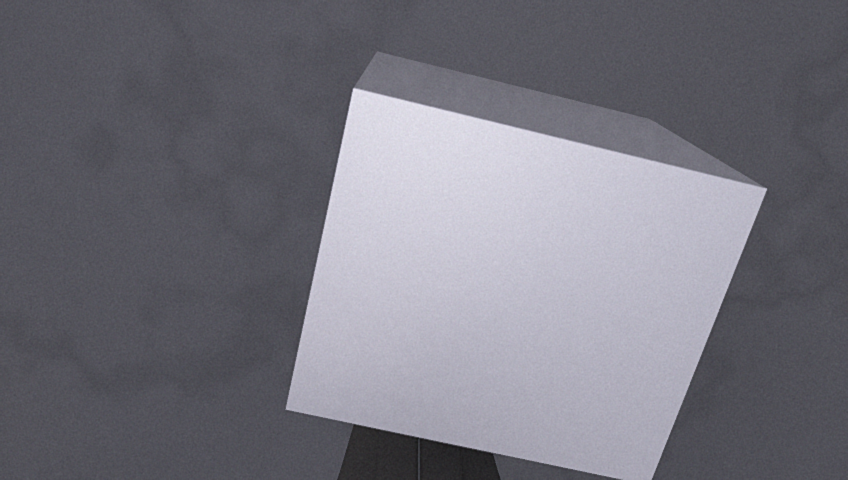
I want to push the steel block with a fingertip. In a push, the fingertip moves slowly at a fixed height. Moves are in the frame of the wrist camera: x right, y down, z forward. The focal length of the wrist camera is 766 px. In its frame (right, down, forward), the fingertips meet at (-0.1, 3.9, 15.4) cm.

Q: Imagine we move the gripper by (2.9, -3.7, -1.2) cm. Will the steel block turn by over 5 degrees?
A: Yes
